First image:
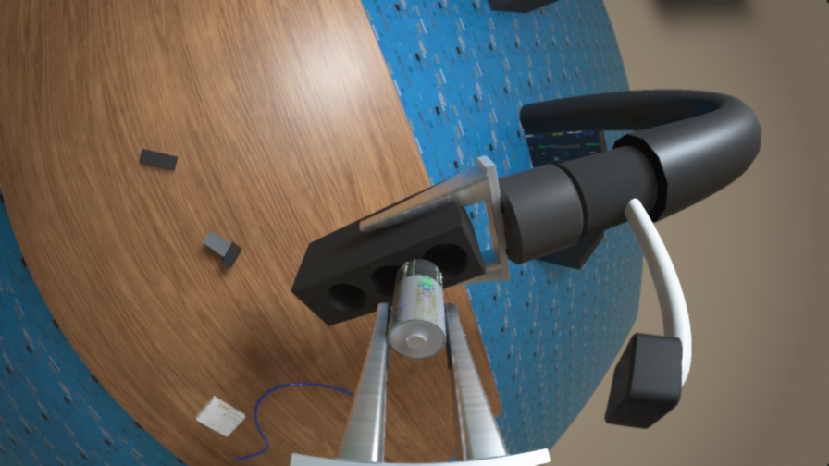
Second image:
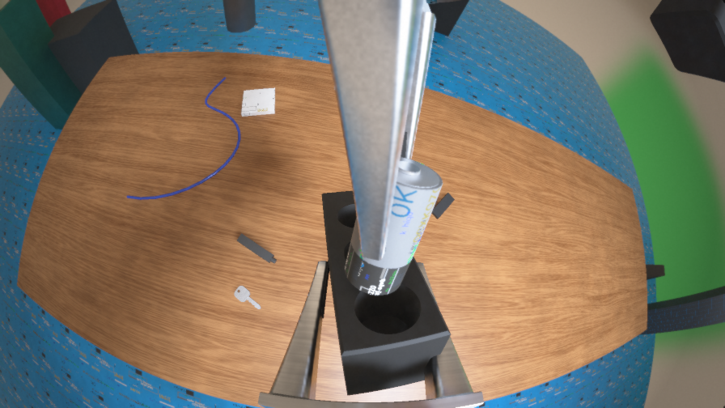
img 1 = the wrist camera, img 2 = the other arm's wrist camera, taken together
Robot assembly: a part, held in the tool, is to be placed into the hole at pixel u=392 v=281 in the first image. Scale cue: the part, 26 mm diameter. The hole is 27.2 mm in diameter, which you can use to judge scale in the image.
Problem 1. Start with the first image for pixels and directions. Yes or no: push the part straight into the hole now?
No. Swing the part's back end 3 degrees right and 11 degrees away from the camera, pivoting on its tip. Move the part 15.6 mm left and 5.8 mm away from the camera. Then guide it straight in.

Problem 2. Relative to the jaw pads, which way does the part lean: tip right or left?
Right

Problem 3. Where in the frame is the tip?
(419, 278)

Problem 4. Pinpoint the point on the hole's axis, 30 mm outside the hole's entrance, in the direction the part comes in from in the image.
(390, 322)

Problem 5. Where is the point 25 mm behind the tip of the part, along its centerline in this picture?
(418, 305)

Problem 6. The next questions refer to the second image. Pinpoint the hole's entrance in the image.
(370, 252)

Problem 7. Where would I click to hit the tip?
(373, 272)

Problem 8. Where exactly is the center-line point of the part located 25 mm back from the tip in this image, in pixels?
(388, 228)

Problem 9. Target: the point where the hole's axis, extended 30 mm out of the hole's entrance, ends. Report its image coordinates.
(372, 199)

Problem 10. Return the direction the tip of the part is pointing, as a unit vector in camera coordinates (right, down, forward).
[-0.20, 0.84, 0.51]

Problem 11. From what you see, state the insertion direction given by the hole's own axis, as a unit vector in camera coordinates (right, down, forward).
[0.00, 0.86, 0.52]

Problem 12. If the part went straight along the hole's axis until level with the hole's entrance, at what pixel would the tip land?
(373, 276)

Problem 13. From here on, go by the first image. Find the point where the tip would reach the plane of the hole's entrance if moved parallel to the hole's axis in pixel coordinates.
(419, 275)

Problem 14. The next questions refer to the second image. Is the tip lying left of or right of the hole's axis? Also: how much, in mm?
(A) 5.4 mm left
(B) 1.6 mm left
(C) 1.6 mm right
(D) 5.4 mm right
C

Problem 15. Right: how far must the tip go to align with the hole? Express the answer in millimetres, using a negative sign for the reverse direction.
-1.6

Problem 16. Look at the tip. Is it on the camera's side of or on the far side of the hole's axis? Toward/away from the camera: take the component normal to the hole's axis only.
Camera's side
